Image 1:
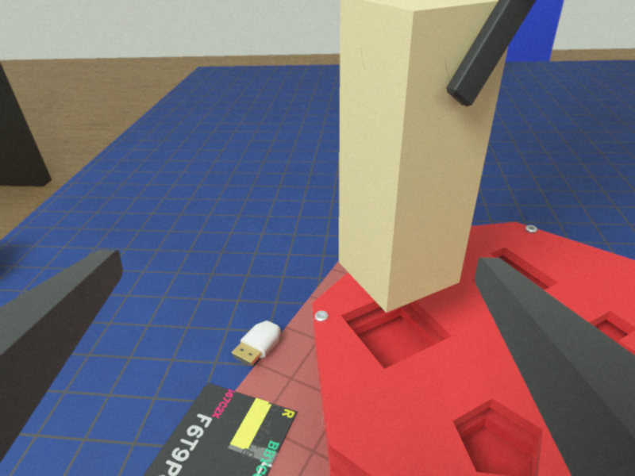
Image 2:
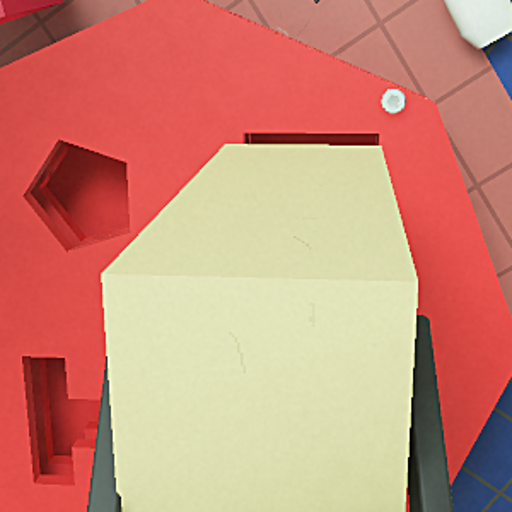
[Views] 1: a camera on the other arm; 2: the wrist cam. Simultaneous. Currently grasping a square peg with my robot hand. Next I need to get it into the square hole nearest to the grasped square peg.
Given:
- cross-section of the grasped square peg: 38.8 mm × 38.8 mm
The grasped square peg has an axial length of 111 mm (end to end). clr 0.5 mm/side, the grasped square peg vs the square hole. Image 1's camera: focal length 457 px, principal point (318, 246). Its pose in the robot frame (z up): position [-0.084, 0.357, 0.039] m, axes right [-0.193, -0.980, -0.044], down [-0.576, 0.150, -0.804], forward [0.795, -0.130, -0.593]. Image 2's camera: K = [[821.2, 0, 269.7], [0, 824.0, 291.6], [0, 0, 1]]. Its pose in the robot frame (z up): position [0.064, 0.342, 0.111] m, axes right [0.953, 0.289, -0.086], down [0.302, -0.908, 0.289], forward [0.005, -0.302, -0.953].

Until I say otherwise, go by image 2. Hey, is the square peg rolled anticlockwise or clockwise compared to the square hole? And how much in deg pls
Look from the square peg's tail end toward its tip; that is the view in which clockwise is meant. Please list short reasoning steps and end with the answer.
Across its tip, its midline runs from (227, 219) to (377, 222)
Matched to the square hole, that would run from (227, 219) to (377, 222)
So it's rolled about 0°
Final answer: 0 deg
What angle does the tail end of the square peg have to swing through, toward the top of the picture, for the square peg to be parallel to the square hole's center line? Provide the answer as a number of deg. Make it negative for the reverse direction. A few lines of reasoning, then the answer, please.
Tip at (301, 220)
50 mm back along its center line: (289, 279)
If it were straight, that would be at (289, 273)
The difference has a component of 6.4 px toward the bottom of the picture
At about 4.85 px/mm, that's 6.4 / 4.85 = 1.3 mm
Its tail end leans asin(1.3 / 50) = 1° that way, so its tip points toward the top of the picture
Final answer: 1
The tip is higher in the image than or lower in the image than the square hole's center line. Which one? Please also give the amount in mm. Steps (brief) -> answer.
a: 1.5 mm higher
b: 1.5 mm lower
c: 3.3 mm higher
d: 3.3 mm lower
Tip at (301, 220), square hole at (310, 200)
Gap along the axis ≈ 36.2 mm
Pushed straight in, it lands at (307, 195)
Its miss has a component of 5.0 px toward the top of the picture
Scale that way ≈ 3.32 px/mm
Offset = 5.0 / 3.32 = 1.5 mm
Final answer: a
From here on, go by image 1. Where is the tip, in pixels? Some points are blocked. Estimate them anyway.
(397, 271)
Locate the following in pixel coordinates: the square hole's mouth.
(394, 325)
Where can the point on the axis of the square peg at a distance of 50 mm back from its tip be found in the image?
(407, 172)
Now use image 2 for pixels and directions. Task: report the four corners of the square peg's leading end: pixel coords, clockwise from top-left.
(225, 144), (381, 145), (375, 294), (228, 290)
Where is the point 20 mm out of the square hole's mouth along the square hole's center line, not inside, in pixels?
(307, 214)
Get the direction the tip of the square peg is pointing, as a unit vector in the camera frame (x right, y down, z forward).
[0.09, -0.31, 0.95]
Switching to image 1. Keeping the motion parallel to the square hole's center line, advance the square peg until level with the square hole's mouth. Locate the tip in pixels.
(392, 327)
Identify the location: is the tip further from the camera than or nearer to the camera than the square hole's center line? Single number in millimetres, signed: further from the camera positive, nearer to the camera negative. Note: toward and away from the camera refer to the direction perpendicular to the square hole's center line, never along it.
-1.4
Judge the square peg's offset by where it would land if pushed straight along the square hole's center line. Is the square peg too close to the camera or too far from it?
Too close
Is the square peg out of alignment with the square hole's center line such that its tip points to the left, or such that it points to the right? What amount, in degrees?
Left, 1 deg
